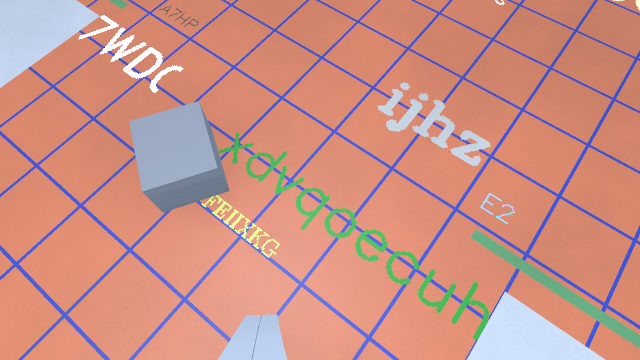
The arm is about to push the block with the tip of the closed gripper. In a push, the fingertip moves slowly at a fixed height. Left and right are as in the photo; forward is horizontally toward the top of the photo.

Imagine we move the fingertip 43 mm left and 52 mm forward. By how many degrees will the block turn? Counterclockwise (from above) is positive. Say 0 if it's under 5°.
-18
